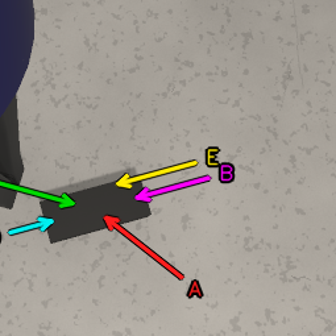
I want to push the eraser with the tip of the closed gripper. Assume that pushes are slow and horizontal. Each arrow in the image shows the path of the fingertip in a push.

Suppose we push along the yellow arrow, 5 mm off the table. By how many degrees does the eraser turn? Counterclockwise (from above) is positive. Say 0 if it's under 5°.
14
